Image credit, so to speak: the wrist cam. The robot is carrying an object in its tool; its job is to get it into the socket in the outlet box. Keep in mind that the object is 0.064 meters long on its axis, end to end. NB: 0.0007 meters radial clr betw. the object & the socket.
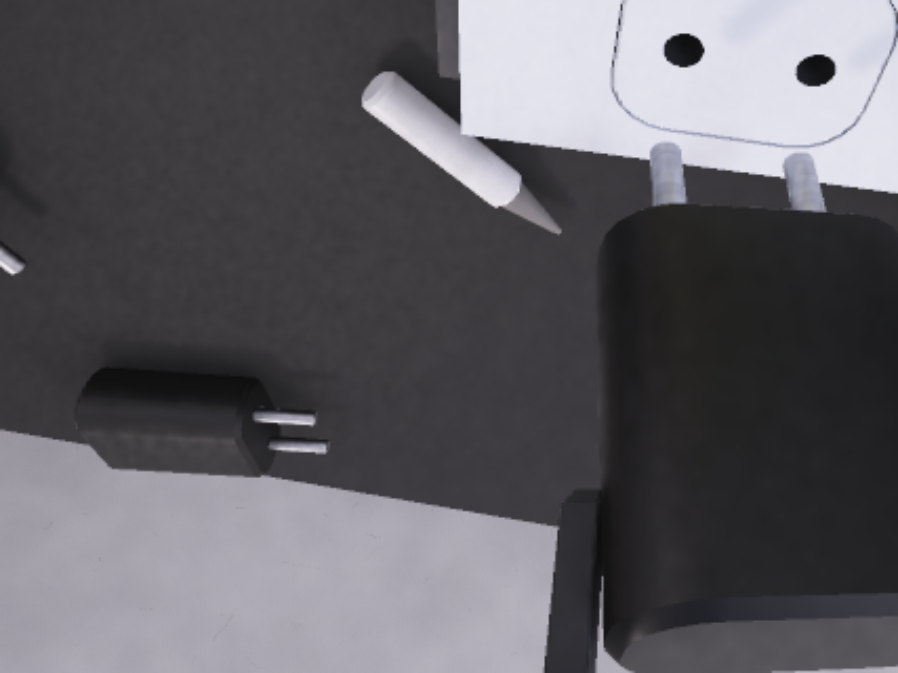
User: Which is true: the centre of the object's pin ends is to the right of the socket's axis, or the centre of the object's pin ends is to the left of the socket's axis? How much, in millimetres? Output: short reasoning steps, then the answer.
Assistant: Tip at (732, 155), socket at (750, 60)
Gap along the axis ≈ 10.8 mm
Pushed straight in, it lands at (729, 103)
Its miss has a component of 23.0 px to the left
Scale that way ≈ 6.99 px/mm
Offset = 23.0 / 6.99 = 3.3 mm
Answer: 3.3 mm left

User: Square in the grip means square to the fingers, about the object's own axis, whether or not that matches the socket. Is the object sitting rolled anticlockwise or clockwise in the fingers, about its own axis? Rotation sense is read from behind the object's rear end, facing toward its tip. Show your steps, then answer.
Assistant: Across its tip, its midline runs from (649, 149) to (811, 161)
Square in the fingers, that would run from (649, 159) to (814, 151)
So it's rolled about 10° clockwise
Answer: Clockwise

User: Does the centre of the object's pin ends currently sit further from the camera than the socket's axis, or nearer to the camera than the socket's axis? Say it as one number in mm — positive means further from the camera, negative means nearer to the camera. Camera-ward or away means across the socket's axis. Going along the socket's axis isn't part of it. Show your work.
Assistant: Tip at (732, 155), socket at (750, 60)
Gap along the axis ≈ 10.8 mm
Pushed straight in, it lands at (729, 103)
Its miss has a component of 41.4 px further from the camera
Scale that way ≈ 5.49 px/mm
Offset = 41.4 / 5.49 = 7.5 mm
Answer: 7.5

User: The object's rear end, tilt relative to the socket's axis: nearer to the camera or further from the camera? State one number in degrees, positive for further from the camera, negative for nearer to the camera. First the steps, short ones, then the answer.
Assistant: Tip at (732, 155)
50 mm back along its center line: (788, 502)
If it were straight, that would be at (748, 500)
The difference has a component of 4.8 px further from the camera
At about 3.94 px/mm, that's 4.8 / 3.94 = 1.2 mm
Its rear end leans asin(1.2 / 50) = 1° that way, so its tip points nearer to the camera
Answer: 1

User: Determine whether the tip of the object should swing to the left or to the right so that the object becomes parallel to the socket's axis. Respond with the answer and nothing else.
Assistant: Right

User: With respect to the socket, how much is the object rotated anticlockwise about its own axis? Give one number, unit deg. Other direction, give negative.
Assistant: 0

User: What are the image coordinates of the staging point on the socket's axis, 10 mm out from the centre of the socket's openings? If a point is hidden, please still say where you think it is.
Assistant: (753, 108)

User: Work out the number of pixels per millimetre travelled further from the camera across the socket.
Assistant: 5.8
